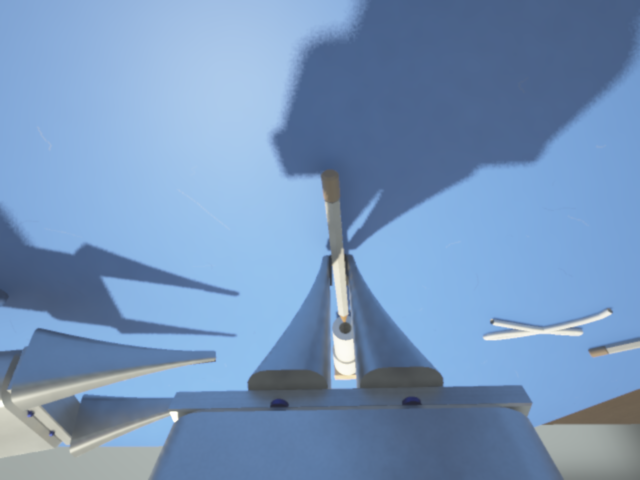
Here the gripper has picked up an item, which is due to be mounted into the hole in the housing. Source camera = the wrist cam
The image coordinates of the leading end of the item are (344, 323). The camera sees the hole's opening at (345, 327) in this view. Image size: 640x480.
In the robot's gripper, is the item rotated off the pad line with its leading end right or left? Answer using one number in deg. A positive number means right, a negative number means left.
2
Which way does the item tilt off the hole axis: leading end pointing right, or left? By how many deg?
right, 1 degree
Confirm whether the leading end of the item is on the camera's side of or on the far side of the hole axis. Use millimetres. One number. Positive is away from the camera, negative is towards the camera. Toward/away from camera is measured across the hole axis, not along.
2
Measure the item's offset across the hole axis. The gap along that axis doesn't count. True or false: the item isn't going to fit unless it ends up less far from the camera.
True
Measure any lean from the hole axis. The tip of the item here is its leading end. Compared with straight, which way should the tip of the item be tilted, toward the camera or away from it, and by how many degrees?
Away from the camera, 2°
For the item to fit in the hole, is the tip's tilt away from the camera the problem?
No
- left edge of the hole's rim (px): (339, 328)
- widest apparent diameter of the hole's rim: 13 px
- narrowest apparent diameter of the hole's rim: 12 px
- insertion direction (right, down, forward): [0.08, 0.64, 0.77]
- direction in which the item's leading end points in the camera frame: [0.10, 0.66, 0.75]
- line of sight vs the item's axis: 26 degrees
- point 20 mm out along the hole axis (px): (344, 314)
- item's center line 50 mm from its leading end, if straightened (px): (342, 285)
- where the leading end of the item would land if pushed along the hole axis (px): (344, 324)
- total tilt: 2 degrees
